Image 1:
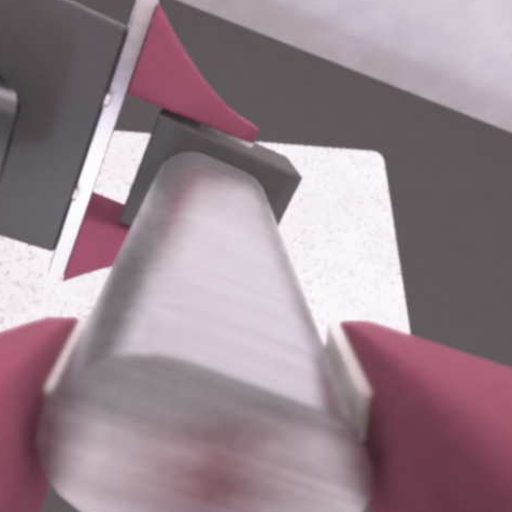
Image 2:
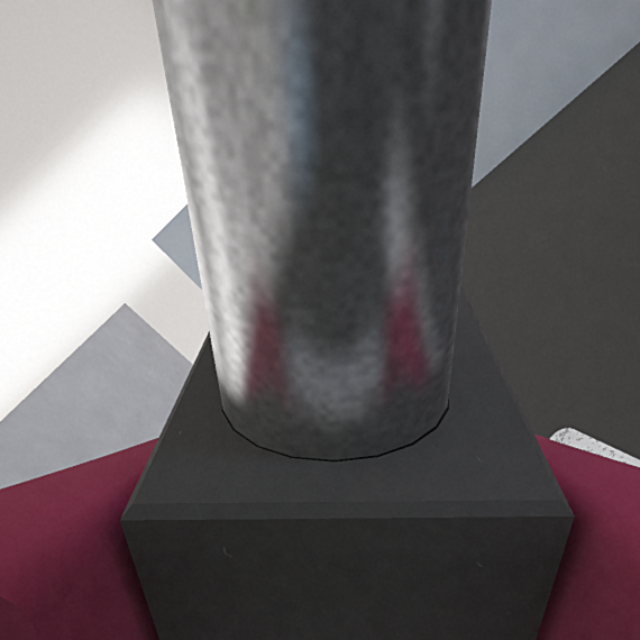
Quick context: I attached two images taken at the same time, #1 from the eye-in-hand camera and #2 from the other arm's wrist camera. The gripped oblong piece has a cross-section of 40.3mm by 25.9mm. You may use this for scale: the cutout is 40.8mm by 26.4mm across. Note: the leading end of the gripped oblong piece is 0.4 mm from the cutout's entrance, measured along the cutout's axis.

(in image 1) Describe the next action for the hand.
It's lined up and straight, so push it straight in.

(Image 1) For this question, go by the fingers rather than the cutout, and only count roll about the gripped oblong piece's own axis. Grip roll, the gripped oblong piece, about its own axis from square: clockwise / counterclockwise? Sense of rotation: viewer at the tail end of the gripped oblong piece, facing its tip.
clockwise
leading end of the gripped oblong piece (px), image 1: (210, 197)
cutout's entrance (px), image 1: (210, 197)
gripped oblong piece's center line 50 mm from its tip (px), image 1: (210, 245)
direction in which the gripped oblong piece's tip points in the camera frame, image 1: [0.01, -0.40, 0.92]
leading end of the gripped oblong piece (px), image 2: (336, 357)
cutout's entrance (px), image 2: (336, 359)
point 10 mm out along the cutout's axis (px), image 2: (335, 285)
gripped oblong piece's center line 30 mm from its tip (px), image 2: (328, 84)
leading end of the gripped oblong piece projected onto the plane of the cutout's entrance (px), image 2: (336, 360)
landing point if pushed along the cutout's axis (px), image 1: (210, 197)
